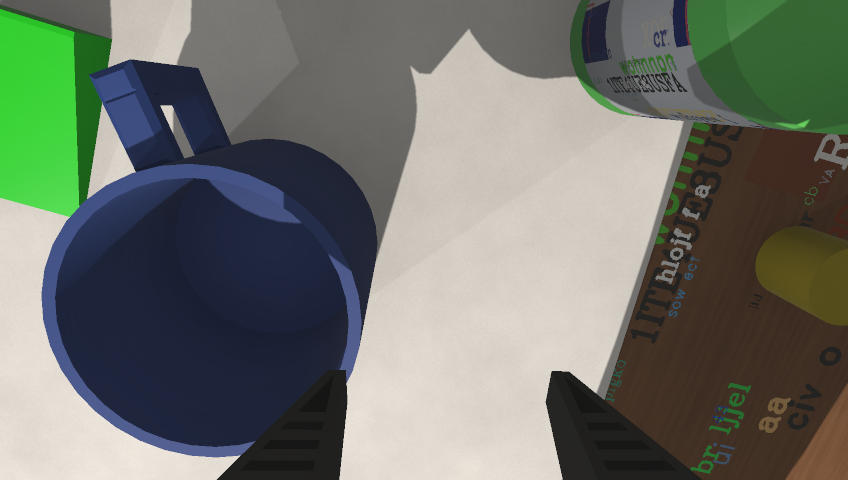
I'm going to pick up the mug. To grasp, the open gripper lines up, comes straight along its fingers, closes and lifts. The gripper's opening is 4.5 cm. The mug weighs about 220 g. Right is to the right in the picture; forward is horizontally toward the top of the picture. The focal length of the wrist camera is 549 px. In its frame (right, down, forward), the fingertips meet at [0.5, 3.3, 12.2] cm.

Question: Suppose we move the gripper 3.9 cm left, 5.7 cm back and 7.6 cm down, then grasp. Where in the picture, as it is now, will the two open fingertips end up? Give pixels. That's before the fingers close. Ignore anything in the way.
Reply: [270, 419] and [389, 419]

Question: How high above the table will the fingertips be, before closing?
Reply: 3.6 cm

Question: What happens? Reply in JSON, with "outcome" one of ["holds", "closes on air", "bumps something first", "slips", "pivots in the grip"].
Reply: {"outcome": "closes on air"}

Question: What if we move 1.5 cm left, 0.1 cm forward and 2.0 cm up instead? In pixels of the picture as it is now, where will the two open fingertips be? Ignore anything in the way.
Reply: [254, 439] and [495, 439]
